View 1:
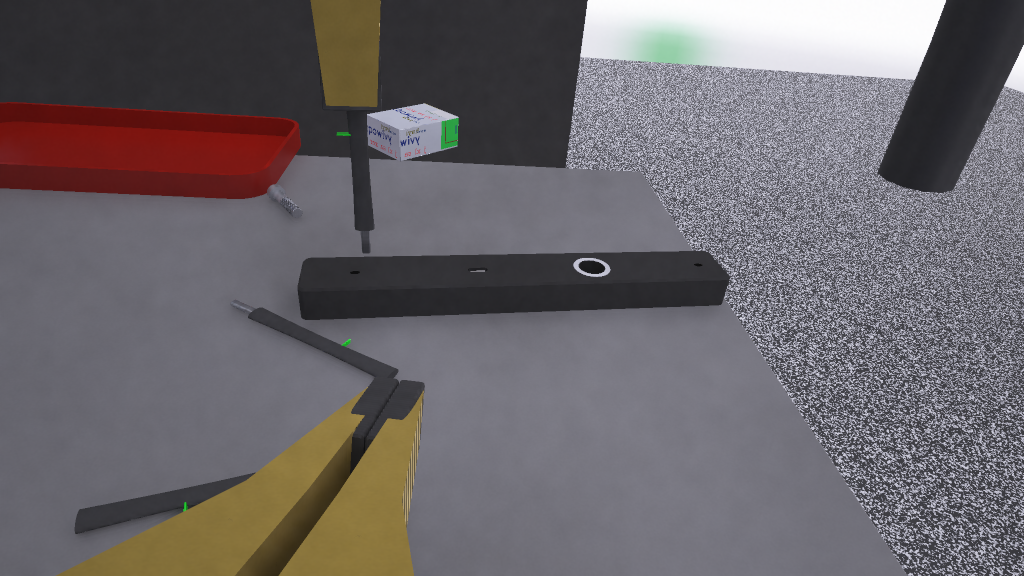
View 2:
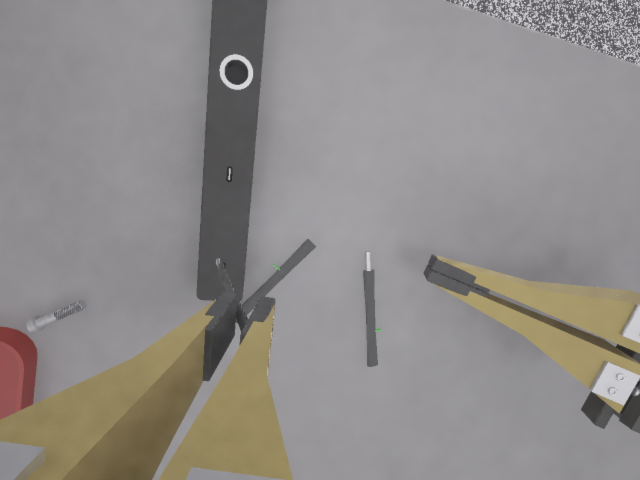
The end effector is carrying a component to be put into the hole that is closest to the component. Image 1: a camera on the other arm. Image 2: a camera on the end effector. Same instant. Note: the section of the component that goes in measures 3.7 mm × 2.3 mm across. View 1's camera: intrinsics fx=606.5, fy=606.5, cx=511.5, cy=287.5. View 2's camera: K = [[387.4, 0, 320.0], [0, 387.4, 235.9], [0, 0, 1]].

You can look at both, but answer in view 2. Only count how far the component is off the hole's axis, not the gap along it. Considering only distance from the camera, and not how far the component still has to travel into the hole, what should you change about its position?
Move it farther from the camera
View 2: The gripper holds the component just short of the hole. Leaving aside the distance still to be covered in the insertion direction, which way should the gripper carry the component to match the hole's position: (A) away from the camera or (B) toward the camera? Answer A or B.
A
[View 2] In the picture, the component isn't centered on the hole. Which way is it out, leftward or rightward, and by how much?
Leftward, 3.4 mm
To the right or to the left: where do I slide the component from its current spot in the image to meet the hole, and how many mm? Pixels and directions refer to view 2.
To the right, 3.4 mm
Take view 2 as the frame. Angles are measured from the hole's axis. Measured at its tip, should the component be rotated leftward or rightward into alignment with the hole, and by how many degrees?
Rightward, 12°
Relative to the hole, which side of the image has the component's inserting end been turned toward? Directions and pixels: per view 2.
Left
